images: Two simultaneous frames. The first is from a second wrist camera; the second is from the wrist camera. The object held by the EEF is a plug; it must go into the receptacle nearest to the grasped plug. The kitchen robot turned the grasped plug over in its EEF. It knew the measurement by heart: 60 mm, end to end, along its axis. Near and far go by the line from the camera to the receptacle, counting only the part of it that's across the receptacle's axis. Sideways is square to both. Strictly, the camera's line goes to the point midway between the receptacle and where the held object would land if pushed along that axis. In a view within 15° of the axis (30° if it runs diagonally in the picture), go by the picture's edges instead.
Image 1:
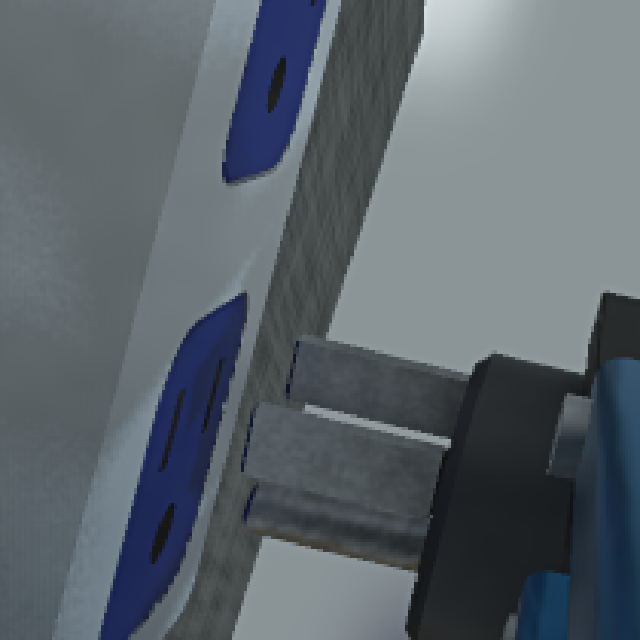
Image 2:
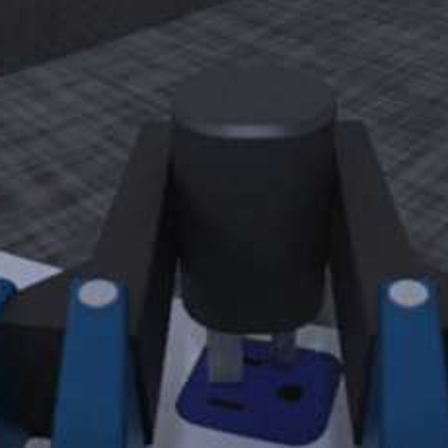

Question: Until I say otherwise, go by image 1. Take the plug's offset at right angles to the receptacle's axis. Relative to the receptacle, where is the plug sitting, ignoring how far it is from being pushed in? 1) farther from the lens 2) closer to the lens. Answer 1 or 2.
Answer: 1
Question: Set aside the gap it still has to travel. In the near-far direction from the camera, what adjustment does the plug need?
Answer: Move it nearer the camera.
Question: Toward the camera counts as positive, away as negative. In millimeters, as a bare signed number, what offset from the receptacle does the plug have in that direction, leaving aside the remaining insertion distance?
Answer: -1.4
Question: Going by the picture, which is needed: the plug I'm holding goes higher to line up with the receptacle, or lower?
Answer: lower
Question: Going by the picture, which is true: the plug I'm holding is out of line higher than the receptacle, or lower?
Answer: higher
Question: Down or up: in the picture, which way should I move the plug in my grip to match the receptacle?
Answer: down
